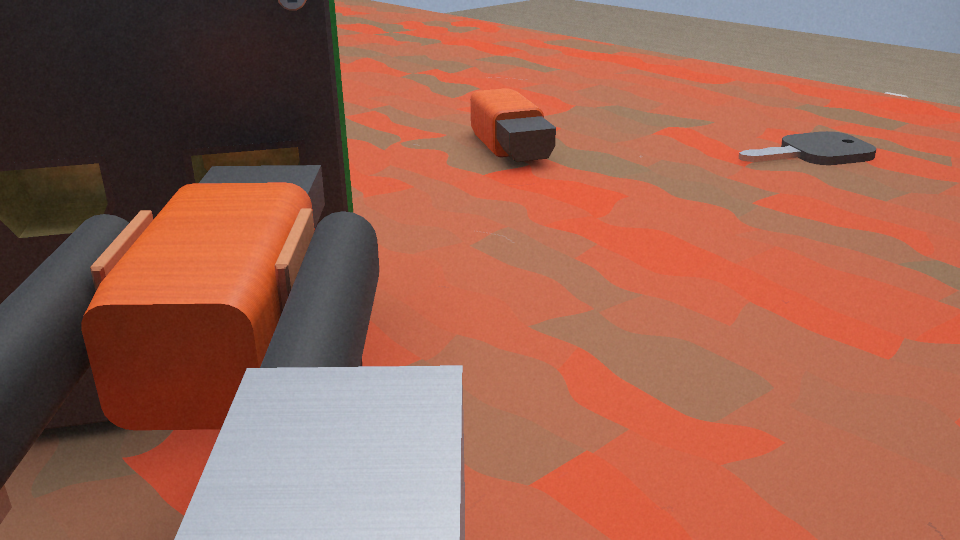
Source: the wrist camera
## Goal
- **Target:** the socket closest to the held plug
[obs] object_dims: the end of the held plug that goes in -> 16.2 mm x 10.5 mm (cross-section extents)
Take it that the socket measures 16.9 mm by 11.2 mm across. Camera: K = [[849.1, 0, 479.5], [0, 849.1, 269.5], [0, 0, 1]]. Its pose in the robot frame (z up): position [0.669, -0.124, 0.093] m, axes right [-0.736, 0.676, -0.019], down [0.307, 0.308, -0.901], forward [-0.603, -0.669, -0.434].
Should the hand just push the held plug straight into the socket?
No. Tilt the held plug's rear end 11° to the right and 3° toward the viewer, pivoting on its tip. Shift the held plug 3.4 mm to the left and 2.5 mm away from the viewer. Then slide it straight in.

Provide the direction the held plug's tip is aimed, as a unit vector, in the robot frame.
[-0.67, -0.74, 0.02]

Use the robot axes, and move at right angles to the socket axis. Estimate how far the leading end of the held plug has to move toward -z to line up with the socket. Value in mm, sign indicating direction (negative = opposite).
1.9

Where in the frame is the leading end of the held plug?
(271,197)

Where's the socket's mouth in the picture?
(249,184)

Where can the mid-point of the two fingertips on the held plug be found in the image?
(233,252)

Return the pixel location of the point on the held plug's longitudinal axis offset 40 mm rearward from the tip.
(194,335)

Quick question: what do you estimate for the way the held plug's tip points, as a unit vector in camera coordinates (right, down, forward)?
[-0.01, -0.45, 0.89]

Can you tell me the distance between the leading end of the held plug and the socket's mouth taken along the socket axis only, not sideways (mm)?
12.6 mm

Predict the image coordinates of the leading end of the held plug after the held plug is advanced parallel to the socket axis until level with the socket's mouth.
(271,171)
